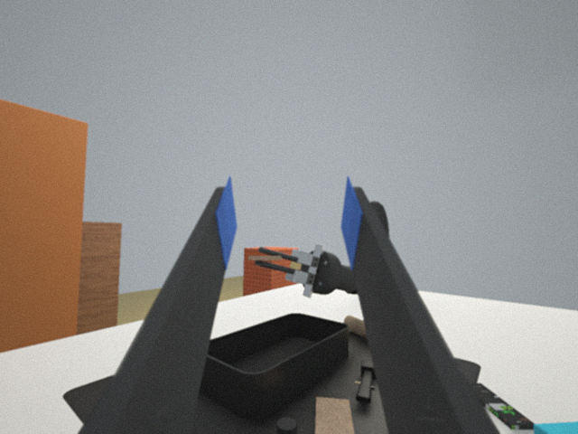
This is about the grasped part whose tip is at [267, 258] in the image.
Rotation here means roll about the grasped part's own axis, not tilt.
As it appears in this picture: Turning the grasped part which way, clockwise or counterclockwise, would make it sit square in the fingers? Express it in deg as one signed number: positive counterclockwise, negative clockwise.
-16
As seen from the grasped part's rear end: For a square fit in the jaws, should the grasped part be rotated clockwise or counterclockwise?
Counterclockwise
